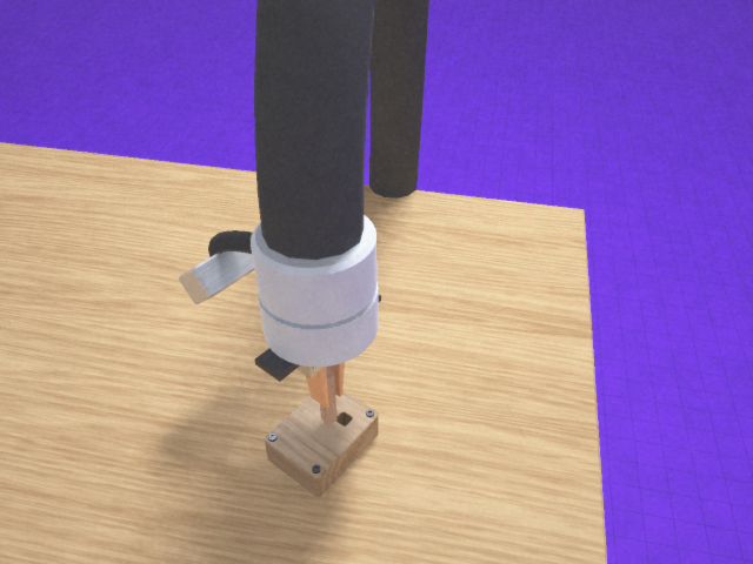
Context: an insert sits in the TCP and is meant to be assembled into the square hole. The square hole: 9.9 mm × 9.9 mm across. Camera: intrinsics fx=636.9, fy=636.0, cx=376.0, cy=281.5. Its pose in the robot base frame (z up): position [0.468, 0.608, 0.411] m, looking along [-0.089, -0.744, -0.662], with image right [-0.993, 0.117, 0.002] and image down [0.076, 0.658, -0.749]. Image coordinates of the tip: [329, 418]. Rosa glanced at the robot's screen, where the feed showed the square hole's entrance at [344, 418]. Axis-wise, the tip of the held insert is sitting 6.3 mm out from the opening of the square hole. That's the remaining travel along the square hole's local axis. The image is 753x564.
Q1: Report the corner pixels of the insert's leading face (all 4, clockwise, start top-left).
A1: [320, 416], [331, 410], [338, 419], [326, 425]
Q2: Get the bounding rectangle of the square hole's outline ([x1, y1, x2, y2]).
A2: [334, 411, 353, 426]
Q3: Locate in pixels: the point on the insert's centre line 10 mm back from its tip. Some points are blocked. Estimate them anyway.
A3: [328, 409]
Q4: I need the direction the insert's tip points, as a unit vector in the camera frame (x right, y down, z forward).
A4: [0.00, 0.77, 0.64]
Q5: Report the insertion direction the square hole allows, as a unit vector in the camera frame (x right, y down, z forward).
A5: [0.00, 0.75, 0.66]
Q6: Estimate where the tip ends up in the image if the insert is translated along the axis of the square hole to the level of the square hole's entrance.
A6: [329, 423]
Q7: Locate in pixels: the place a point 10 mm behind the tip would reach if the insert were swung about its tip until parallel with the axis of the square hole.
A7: [328, 409]
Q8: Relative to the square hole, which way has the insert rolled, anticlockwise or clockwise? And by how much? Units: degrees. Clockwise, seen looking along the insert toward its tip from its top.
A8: 20° clockwise
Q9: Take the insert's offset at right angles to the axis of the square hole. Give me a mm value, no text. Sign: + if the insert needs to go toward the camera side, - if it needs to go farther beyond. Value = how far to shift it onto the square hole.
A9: -3
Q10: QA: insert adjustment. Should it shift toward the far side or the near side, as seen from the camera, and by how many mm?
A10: Far side, 3 mm
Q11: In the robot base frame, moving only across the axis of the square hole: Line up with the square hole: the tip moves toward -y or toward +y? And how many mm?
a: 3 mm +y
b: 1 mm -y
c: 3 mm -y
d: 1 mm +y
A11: c
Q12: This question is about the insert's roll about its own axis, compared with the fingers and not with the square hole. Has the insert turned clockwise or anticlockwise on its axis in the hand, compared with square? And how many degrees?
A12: 18° clockwise
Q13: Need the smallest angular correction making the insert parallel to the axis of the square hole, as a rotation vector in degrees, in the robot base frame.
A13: [-2, 0, 0]
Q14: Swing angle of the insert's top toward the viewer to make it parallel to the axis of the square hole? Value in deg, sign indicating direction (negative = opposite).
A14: 2
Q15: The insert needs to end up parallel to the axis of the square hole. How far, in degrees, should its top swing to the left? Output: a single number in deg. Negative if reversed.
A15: 0
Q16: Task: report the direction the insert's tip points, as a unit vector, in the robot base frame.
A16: [0.00, 0.03, -1.00]
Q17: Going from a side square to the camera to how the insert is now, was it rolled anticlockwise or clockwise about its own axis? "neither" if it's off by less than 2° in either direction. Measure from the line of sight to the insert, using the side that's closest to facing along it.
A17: Anticlockwise
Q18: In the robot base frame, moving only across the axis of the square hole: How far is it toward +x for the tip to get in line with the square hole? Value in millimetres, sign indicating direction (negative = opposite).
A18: -11
